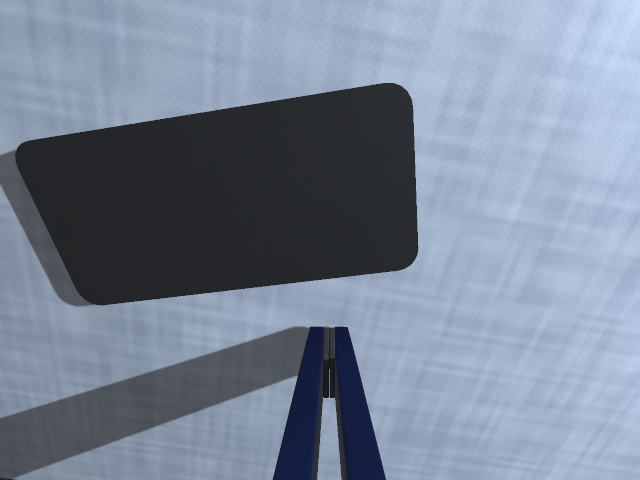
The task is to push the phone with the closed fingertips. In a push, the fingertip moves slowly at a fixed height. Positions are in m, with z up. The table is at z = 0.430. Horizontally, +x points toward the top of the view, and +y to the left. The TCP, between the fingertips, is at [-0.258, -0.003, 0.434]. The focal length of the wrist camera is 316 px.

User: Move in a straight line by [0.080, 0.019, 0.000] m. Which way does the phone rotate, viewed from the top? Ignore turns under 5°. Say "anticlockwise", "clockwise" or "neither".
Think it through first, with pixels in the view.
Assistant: The push goes from [328, 346] to [277, 164].
In the view, it goes mostly up.
The center of mass is at [227, 206].
The push's line passes right of the center of mass.
Pushing up, right of the center of mass, turns it counterclockwise.
Answer: anticlockwise
